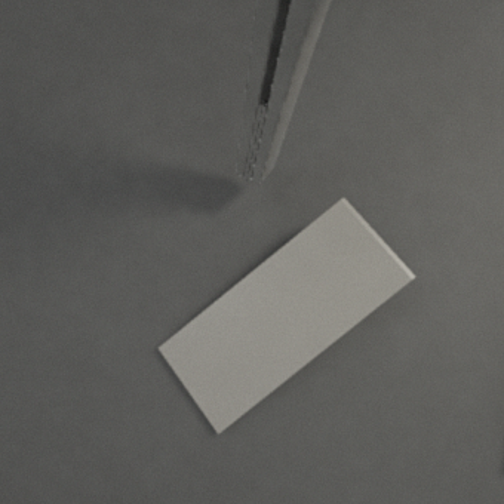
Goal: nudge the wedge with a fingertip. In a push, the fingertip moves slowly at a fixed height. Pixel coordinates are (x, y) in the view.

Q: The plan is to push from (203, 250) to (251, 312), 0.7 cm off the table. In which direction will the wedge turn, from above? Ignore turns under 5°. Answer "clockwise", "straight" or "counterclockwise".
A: counterclockwise
